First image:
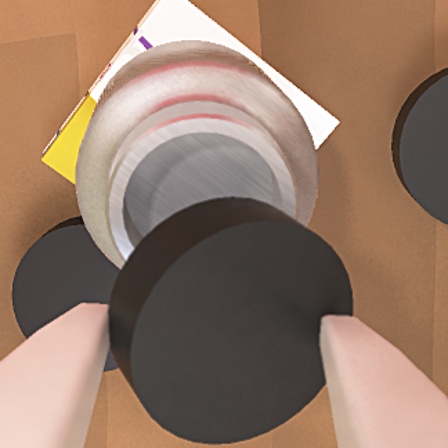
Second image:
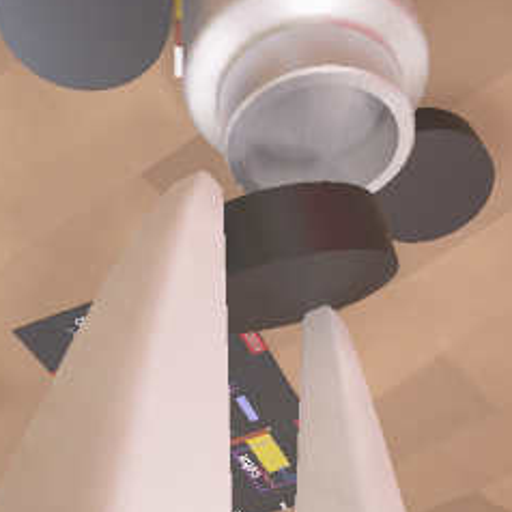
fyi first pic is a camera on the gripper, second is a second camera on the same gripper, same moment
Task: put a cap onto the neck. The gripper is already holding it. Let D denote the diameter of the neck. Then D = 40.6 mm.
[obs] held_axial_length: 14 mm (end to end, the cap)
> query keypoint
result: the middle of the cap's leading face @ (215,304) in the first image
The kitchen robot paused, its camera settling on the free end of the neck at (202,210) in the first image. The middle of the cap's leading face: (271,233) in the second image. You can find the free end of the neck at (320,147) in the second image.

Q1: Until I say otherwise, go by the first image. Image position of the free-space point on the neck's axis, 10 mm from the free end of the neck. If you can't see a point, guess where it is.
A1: (205,225)
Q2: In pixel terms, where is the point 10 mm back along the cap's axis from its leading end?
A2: (238,328)
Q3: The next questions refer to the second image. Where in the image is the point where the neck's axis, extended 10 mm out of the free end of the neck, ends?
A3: (327,181)
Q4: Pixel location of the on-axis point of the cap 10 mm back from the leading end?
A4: (283,279)
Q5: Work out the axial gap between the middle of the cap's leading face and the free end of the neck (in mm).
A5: 14.1 mm
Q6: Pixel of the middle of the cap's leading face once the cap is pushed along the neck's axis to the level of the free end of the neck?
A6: (265,184)
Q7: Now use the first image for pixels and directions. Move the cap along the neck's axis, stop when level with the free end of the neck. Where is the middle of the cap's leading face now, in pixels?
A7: (211,277)
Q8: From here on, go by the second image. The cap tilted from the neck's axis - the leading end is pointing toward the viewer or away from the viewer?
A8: toward
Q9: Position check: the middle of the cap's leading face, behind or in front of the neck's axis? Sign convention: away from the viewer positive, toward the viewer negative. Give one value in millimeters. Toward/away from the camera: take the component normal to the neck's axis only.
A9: 8.2
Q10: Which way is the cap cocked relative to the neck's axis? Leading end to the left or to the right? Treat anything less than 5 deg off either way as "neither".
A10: left
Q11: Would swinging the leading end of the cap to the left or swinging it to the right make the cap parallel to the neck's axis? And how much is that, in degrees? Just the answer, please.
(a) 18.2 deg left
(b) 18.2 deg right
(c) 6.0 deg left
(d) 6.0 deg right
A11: d
